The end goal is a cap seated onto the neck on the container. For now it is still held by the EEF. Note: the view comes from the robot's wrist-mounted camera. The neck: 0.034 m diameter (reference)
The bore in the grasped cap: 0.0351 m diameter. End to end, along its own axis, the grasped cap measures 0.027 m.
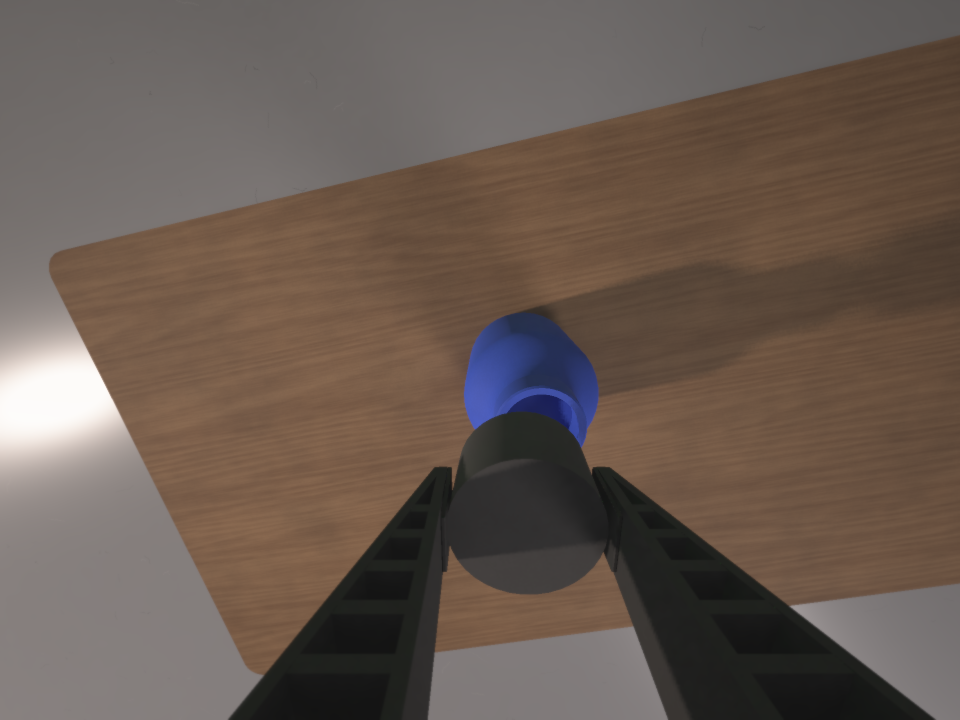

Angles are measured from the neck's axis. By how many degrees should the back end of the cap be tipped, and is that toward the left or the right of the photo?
2°, toward the right.
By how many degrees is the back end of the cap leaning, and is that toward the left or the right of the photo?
2°, toward the left.
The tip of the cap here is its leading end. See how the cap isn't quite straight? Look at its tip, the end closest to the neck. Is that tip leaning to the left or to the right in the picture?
Right
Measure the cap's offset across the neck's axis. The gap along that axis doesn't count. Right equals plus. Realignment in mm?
9 mm
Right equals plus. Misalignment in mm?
-9 mm
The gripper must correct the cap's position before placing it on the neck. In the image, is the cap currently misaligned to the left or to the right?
To the left
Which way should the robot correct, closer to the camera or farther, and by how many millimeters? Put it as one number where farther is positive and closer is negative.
-1 mm
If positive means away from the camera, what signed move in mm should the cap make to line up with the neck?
-1 mm
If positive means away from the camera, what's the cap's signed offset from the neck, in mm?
+1 mm
